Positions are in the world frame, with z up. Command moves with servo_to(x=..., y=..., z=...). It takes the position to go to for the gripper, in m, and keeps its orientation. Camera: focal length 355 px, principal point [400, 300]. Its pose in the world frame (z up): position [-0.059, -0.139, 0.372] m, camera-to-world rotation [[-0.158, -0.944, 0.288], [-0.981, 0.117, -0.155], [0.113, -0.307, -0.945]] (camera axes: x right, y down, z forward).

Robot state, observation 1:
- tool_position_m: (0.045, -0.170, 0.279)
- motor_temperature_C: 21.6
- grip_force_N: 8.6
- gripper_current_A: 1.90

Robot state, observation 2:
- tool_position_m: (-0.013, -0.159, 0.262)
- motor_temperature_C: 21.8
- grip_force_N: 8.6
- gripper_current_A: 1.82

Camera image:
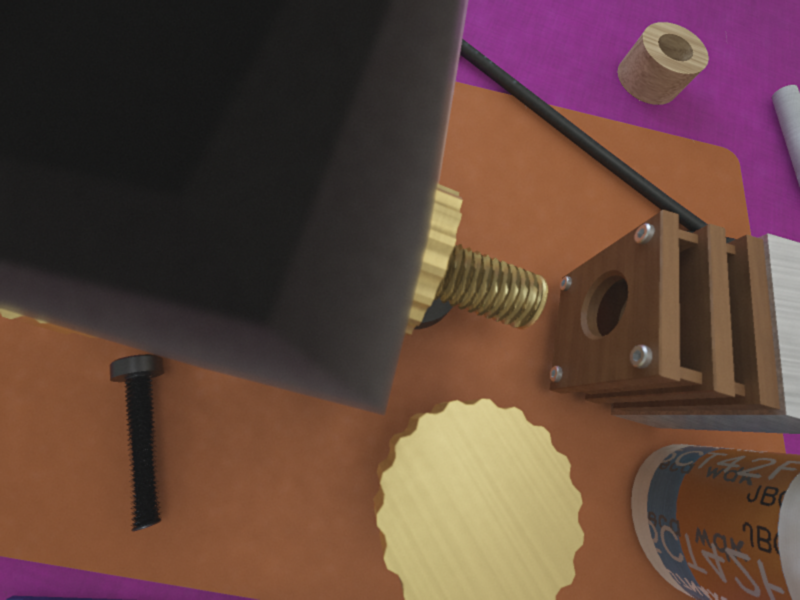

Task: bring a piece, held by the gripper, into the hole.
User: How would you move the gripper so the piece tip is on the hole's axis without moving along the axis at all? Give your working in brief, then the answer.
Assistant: Now at (-0.013, -0.159, 0.262)
Move by (0.004, -0.002, 0.004)
x: -0.013 + 0.004 = -0.009
y: -0.159 - 0.002 = -0.161
z: 0.262 + 0.004 = 0.266
=> servo_to(x=-0.009, y=-0.161, z=0.266)

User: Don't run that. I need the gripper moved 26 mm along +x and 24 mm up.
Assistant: servo_to(x=0.013, y=-0.159, z=0.286)

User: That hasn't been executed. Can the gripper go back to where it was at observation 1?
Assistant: servo_to(x=0.045, y=-0.170, z=0.279)
